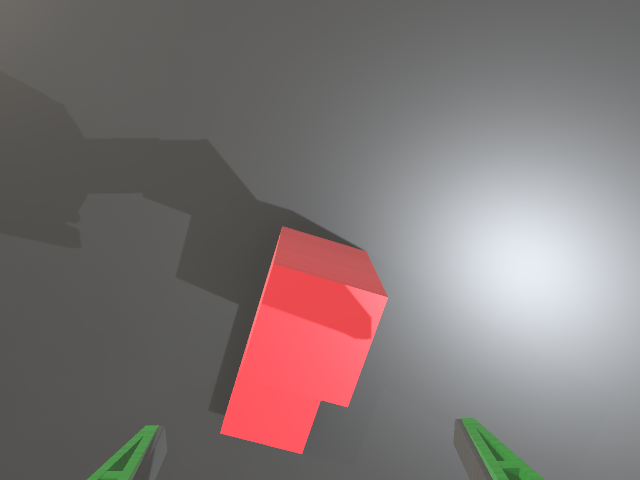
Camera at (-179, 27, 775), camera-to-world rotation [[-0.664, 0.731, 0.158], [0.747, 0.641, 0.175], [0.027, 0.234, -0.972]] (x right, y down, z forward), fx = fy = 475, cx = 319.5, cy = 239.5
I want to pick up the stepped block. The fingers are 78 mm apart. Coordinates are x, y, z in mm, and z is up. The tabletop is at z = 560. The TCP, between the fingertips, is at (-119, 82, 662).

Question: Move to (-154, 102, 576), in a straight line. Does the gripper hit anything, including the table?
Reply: Yes
